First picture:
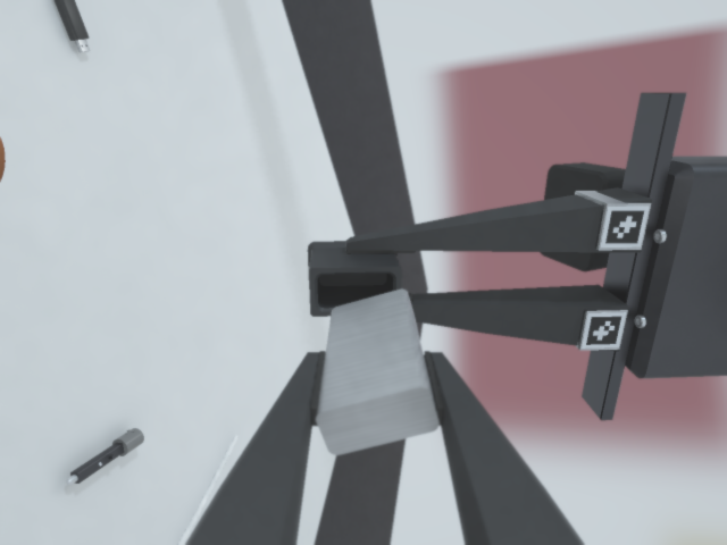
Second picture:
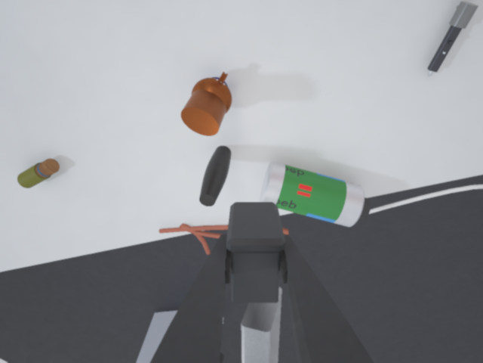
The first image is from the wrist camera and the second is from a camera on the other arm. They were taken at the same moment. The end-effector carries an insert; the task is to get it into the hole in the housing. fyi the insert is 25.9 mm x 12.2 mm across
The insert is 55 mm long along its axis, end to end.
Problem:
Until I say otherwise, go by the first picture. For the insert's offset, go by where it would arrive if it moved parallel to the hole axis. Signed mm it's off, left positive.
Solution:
-4.6 mm

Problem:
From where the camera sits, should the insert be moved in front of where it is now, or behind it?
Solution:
in front

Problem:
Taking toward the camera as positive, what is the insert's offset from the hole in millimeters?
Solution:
-4.4 mm

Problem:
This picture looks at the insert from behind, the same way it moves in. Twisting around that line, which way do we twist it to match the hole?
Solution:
Clockwise.

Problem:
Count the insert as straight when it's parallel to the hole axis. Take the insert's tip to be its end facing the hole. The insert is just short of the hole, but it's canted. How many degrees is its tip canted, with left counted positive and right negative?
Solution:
-3.5°

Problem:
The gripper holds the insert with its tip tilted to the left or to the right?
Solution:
The tip is tilted to the right.

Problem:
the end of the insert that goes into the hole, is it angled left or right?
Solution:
right

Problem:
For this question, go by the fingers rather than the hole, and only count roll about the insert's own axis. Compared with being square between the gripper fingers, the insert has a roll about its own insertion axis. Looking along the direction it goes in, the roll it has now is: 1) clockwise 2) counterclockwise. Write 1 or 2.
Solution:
2

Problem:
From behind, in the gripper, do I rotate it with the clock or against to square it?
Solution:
with
